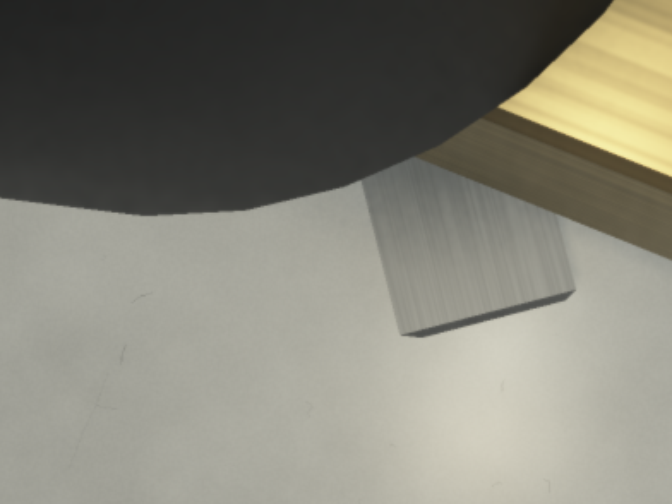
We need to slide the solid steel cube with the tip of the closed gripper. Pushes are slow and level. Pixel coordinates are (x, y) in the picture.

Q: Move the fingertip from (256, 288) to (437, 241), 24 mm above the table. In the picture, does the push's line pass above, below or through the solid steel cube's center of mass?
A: Through it

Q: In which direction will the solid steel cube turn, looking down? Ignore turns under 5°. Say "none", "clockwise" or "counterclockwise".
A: none
